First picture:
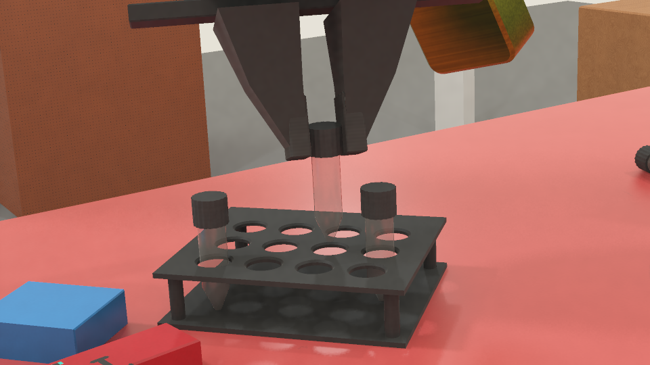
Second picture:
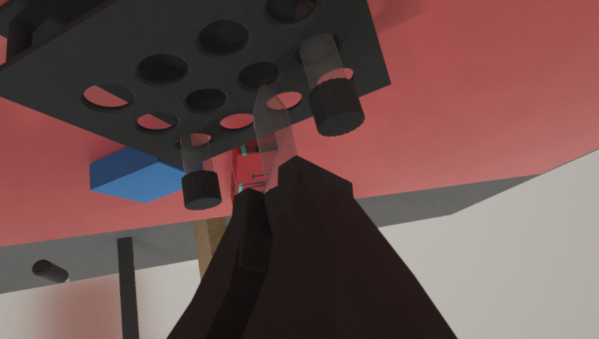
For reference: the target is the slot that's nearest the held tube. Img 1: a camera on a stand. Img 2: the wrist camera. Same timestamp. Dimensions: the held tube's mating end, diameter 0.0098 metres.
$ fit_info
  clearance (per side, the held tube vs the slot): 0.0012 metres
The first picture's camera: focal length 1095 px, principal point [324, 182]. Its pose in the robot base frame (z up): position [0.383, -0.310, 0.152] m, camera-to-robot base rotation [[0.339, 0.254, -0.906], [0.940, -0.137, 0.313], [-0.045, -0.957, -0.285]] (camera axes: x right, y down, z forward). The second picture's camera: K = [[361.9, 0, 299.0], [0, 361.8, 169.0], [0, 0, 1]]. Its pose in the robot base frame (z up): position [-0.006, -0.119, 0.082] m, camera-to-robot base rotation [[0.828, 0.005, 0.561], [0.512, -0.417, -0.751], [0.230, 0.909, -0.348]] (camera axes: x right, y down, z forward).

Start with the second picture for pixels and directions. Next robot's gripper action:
It's lined up and straight, so push it straight in.
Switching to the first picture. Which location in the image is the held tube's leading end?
[330, 240]
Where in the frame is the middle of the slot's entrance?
[329, 248]
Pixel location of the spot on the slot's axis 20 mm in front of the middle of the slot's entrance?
[327, 193]
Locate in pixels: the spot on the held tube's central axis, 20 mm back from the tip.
[327, 185]
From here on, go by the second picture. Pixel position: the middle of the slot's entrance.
[259, 77]
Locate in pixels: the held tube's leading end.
[263, 86]
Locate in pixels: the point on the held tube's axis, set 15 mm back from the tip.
[274, 133]
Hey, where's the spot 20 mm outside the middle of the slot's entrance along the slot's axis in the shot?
[274, 139]
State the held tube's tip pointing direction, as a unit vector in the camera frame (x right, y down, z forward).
[-0.22, -0.91, 0.35]
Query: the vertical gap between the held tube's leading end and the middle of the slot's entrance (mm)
3.1
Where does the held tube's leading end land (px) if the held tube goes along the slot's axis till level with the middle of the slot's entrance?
[261, 77]
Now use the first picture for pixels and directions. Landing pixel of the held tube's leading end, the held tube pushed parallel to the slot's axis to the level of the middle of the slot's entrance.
[330, 248]
